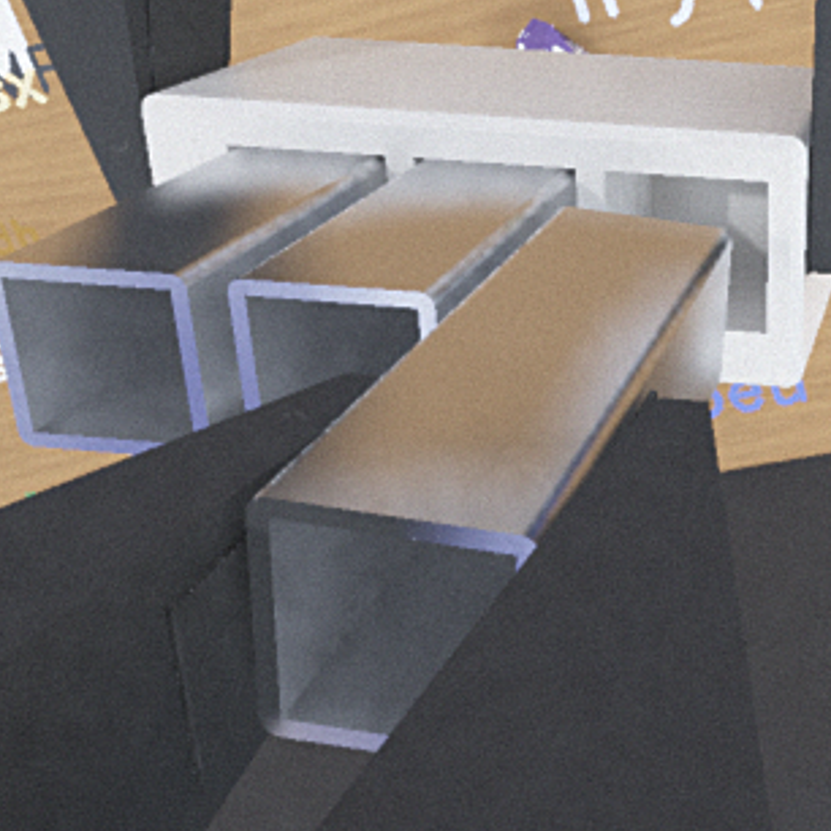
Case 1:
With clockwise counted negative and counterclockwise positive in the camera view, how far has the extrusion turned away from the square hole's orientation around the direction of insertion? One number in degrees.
-4°

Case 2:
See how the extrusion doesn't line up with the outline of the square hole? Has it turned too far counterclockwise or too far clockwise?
clockwise

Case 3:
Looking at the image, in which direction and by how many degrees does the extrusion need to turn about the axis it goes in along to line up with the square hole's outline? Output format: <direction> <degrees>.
counterclockwise 4

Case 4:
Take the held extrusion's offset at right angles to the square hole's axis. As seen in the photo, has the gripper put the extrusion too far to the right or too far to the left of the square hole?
It has put it too far to the left.

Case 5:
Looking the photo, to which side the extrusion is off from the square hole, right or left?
Left

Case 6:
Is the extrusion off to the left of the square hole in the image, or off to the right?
It's off to the left.

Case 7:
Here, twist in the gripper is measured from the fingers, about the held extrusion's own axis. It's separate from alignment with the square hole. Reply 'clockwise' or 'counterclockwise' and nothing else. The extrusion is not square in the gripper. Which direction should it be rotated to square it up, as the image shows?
counterclockwise

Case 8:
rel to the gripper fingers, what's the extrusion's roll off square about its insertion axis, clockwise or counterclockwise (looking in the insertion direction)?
clockwise
